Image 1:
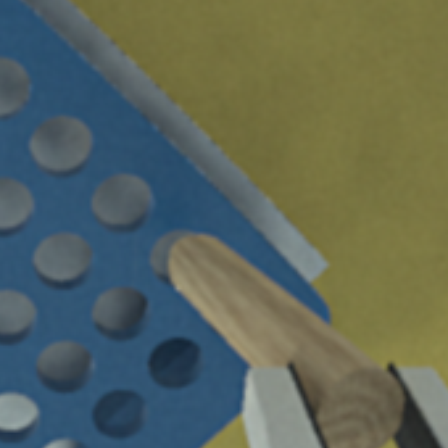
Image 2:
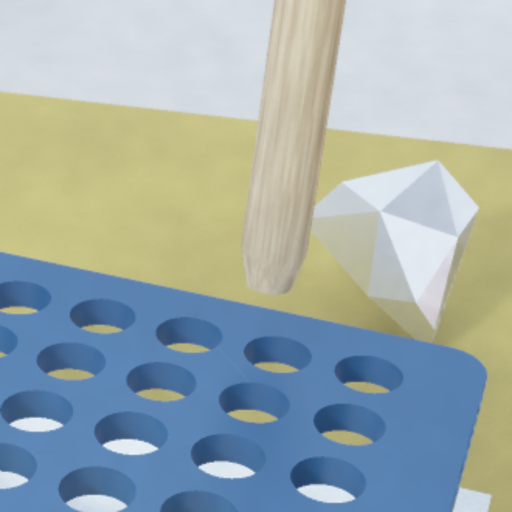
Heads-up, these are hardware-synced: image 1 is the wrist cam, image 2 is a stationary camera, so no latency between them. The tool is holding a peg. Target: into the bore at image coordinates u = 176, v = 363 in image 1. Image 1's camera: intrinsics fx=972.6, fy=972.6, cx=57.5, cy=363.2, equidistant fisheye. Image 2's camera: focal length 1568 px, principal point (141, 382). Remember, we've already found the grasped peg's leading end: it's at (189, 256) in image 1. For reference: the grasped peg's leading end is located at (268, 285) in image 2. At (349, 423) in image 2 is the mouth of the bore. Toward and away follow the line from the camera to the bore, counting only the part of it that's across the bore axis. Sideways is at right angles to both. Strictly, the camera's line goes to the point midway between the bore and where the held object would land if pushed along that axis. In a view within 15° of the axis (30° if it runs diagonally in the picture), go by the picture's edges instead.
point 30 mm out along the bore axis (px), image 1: (198, 426)
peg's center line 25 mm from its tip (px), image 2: (286, 166)
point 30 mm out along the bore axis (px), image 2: (371, 287)
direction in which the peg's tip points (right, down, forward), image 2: [-0.10, 0.90, 0.43]
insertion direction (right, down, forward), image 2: [-0.06, 0.83, 0.55]
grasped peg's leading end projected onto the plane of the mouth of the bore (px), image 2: (262, 341)
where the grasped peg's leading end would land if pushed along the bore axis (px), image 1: (179, 236)

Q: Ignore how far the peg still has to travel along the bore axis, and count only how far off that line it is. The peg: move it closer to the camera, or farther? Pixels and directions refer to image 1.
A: Farther

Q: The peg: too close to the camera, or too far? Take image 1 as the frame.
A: Too close

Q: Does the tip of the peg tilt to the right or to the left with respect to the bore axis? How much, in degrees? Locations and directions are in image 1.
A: left, 7.5°

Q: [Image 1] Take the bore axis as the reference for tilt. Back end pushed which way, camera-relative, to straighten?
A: Away from the camera.

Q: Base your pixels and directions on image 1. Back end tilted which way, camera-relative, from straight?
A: Toward the camera.

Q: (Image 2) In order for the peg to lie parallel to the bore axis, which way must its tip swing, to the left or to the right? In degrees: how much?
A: right, 1.2°

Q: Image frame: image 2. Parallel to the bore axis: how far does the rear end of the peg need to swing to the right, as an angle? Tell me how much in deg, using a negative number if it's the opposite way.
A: -1.2

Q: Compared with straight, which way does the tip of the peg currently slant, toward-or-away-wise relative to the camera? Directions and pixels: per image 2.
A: Toward the camera

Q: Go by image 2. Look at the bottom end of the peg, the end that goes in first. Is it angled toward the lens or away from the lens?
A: toward
